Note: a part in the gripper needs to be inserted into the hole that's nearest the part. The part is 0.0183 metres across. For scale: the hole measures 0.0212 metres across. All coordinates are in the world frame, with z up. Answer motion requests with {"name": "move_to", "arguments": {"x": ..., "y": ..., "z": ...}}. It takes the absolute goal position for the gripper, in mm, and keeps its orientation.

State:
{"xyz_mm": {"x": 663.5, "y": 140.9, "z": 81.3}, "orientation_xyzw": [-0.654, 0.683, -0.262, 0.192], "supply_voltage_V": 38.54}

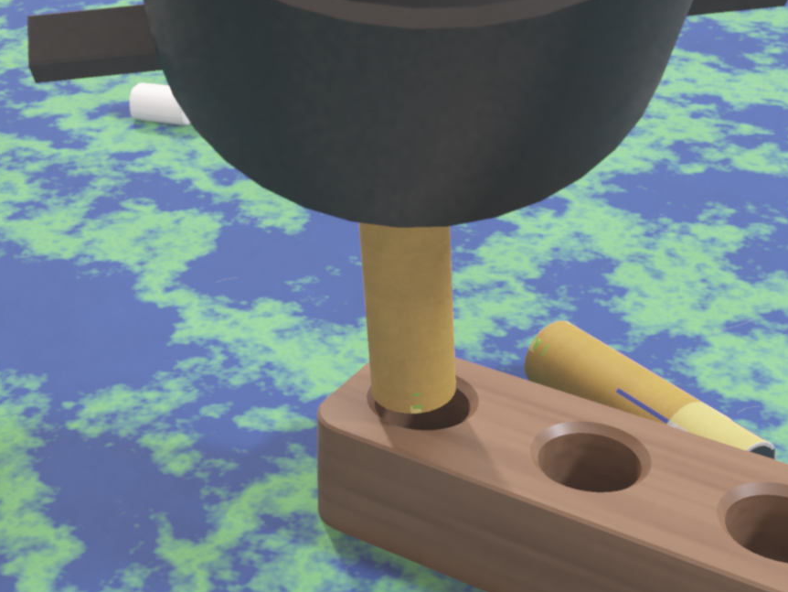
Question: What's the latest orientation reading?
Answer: [-0.654, 0.683, -0.262, 0.192]
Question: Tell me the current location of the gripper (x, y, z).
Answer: {"x": 663.5, "y": 140.9, "z": 81.3}
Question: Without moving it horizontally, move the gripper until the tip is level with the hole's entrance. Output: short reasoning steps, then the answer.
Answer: Now at {"x": 663.5, "y": 140.9, "z": 81.3}
Move by {"x": 0.0, "y": 0.0, "z": -4.0}
x: 663.5 + 0.0 = 663.5
y: 140.9 + 0.0 = 140.9
z: 81.3 - 4.0 = 77.3
Answer: {"name": "move_to", "arguments": {"x": 663.5, "y": 140.9, "z": 77.3}}
